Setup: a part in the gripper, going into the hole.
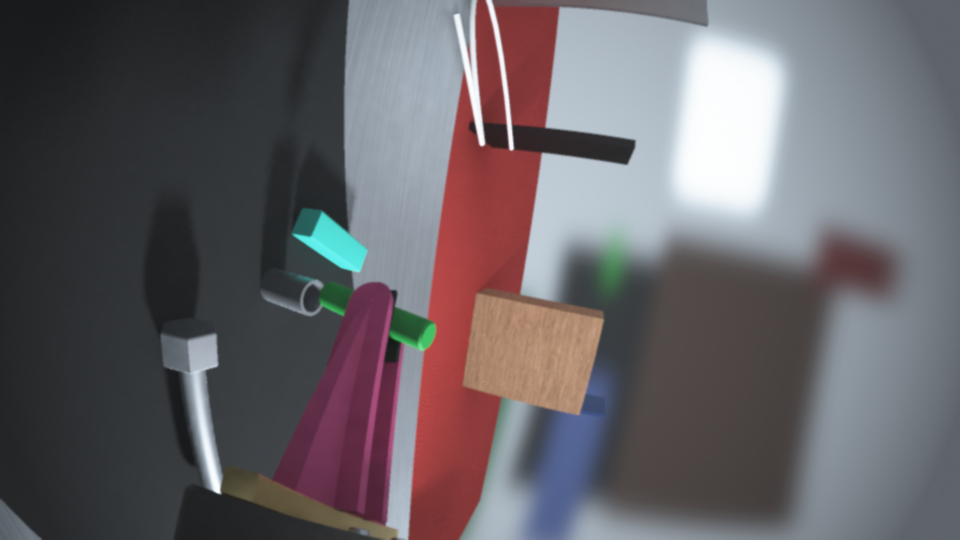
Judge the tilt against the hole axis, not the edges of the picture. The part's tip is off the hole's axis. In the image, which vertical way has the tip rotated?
Up
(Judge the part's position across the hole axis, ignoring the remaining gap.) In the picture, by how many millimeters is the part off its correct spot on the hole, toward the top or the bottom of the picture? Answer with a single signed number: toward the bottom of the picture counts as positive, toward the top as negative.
-4 mm
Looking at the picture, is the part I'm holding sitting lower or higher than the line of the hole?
higher
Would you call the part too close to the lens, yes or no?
Yes
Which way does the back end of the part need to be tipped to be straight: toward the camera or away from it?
The back end needs to be tipped away from the camera.
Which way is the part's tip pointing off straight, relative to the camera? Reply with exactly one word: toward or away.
away
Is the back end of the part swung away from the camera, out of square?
No
